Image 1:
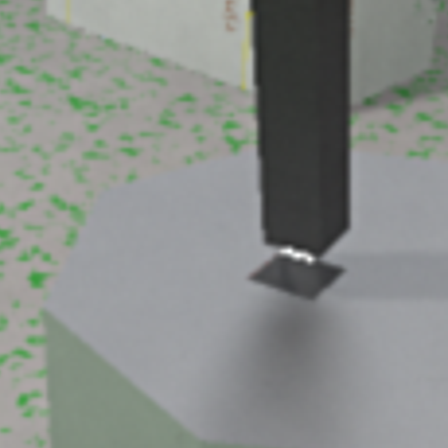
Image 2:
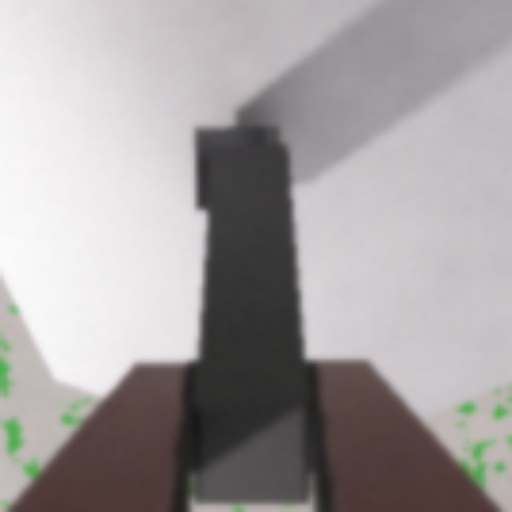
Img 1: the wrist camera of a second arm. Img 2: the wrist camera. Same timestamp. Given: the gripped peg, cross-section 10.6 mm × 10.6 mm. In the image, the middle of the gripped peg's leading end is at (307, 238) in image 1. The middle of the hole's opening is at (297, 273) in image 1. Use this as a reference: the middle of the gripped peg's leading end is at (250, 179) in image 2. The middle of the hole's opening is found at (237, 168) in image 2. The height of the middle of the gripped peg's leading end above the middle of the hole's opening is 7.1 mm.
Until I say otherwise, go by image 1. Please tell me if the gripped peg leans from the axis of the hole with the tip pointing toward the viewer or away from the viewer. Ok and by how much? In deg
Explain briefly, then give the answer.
Tip at (307, 238)
30 mm back along its center line: (302, 64)
If it were straight, that would be at (321, 61)
The difference has a component of 3.7 px toward the viewer
At about 2.43 px/mm, that's 3.7 / 2.43 = 1.5 mm
Its rear end leans asin(1.5 / 30) = 3° that way, so its tip points away from the viewer
So: away, 3 degrees

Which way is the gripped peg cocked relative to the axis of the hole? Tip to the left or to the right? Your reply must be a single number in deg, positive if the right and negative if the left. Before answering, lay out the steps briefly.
Tip at (307, 238)
30 mm back along its center line: (302, 64)
If it were straight, that would be at (321, 61)
The difference has a component of 19.1 px to the left
At about 6.74 px/mm, that's 19.1 / 6.74 = 2.8 mm
Its rear end leans asin(2.8 / 30) = 5° that way, so its tip points to the right
So: 5

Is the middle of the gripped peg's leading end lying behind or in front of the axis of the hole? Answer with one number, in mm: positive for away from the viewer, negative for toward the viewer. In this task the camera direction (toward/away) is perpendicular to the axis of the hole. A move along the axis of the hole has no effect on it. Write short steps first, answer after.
Image 1: tip at (307, 238), hole at (297, 273)
Image 2: tip at (250, 179), hole at (237, 168)
Let g be the gap along the axis, d the offset away from image 1's camera, and s the offset to the right in image 1
s ≈ 1.2 mm
In image 1 it looks 5.8 mm out along the axis: 0.87 g + 0.5 d = 5.8
In image 2 it looks 1.9 mm out along the axis: 0.23 g - 0.95 d - 0.2 s = 1.9
Solving: g = 7.0 mm, d = -0.6 mm
So: -0.6
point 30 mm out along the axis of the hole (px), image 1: (310, 104)
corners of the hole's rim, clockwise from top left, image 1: (247, 278), (282, 249), (345, 269), (312, 300)
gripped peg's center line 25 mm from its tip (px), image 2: (250, 242)
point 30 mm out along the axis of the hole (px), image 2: (251, 222)
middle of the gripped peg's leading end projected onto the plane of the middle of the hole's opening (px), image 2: (247, 168)
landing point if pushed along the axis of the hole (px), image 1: (304, 276)
